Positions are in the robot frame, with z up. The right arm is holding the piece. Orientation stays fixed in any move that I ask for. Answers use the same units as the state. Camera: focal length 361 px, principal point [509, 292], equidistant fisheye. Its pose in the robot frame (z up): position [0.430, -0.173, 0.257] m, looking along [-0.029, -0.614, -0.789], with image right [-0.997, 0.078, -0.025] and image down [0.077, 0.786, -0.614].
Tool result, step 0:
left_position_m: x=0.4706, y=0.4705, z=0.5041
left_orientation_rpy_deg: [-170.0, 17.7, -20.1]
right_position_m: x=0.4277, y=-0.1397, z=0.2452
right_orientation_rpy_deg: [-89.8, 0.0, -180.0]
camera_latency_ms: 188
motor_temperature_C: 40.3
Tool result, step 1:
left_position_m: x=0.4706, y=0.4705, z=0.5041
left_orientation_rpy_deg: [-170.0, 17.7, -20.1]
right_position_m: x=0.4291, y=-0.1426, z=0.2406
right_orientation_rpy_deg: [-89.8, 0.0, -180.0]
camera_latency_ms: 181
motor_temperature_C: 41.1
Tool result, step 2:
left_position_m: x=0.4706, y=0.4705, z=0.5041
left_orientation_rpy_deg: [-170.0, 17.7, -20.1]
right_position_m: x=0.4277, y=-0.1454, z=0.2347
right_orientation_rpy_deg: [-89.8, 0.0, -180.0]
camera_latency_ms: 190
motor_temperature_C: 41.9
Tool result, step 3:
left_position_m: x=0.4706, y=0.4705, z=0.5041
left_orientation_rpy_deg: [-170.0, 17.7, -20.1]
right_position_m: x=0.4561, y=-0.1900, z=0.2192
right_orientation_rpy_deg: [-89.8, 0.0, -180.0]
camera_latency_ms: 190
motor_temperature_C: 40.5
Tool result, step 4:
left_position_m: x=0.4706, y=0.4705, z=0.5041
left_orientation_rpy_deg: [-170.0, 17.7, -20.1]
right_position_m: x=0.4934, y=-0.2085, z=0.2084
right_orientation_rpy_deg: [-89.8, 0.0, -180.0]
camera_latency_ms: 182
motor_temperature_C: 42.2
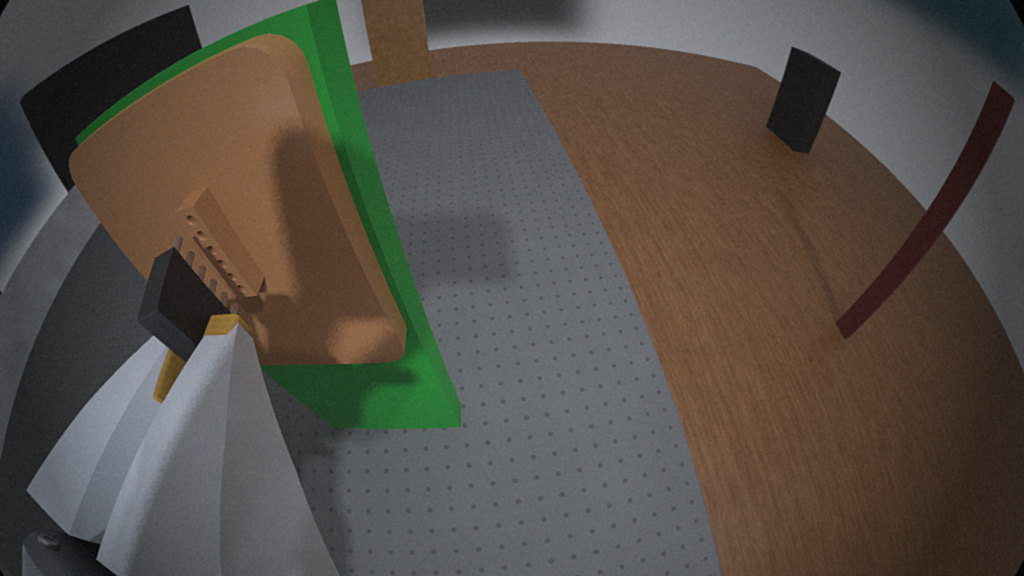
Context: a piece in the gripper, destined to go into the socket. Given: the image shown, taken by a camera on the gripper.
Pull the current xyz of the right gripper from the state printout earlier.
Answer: x=0.4934, y=-0.2085, z=0.2084

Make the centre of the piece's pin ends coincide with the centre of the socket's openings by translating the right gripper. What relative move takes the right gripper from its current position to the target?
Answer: x=0.0000, y=-0.0059, z=0.0000

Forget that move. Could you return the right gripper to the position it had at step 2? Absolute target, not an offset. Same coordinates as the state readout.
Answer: x=0.4277, y=-0.1454, z=0.2347
